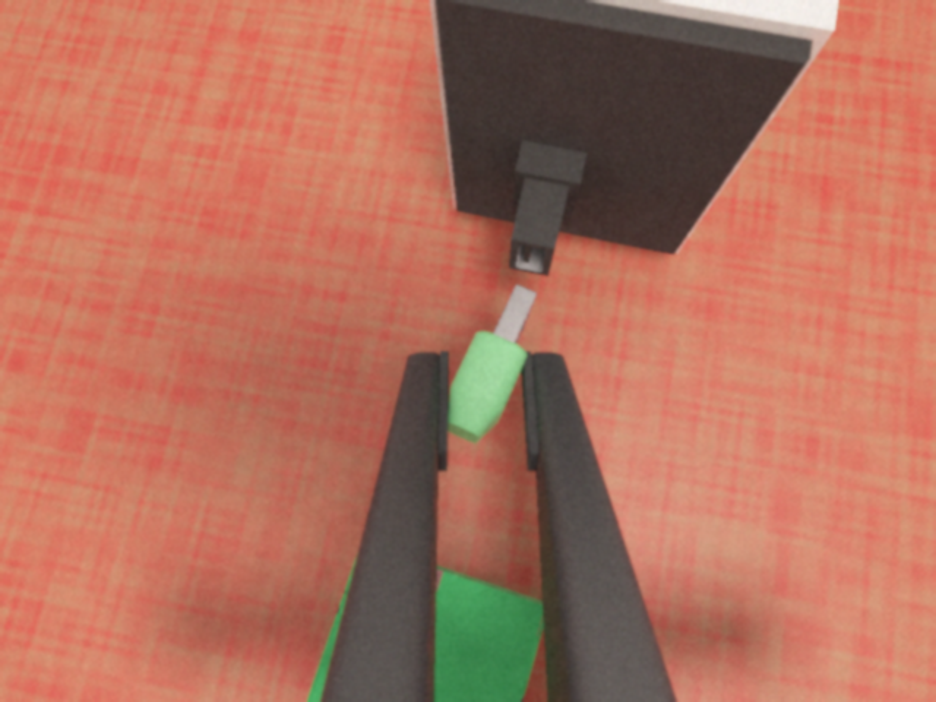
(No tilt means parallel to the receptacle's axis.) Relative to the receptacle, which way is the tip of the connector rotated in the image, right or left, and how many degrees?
Right, 11 degrees
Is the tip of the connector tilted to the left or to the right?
The tip is tilted to the right.
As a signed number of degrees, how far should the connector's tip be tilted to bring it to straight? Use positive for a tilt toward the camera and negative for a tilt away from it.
+4°
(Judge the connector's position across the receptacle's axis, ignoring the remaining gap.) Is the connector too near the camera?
No
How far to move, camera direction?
3.3 mm toward the camera.
